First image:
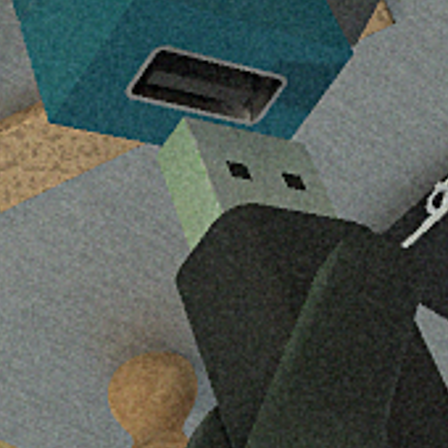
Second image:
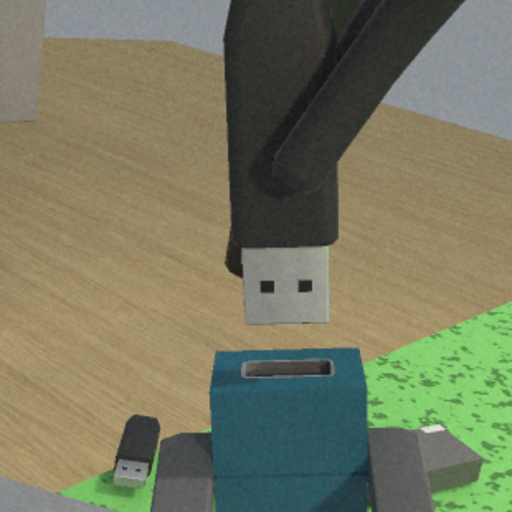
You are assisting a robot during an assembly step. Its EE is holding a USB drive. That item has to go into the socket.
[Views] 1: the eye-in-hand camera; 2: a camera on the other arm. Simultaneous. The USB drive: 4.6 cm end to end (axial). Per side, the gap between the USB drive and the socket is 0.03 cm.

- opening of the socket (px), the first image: [208, 86]
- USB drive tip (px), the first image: [232, 148]
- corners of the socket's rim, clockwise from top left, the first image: [159, 48], [284, 80], [254, 122], [128, 93]
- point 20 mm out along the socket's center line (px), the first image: [279, 254]
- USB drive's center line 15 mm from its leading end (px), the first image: [287, 281]
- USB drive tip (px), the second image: [286, 318]
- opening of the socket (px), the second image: [287, 368]
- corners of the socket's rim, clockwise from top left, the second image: [245, 362], [330, 360], [331, 374], [243, 377]
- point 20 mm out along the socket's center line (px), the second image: [284, 236]
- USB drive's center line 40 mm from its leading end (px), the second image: [280, 33]
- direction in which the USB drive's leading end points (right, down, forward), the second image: [0.02, 0.96, 0.29]
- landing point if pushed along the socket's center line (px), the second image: [288, 368]
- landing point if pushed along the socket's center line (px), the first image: [206, 87]
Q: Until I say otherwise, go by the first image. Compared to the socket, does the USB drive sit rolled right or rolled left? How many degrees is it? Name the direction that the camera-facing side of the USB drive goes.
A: 0°
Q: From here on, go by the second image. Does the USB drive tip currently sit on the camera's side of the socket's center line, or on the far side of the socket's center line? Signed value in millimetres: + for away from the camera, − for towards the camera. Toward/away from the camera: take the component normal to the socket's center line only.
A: 0.2
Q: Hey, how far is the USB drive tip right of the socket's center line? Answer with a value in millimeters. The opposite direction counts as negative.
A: 0.1
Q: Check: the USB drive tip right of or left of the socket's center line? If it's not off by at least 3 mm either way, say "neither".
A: neither
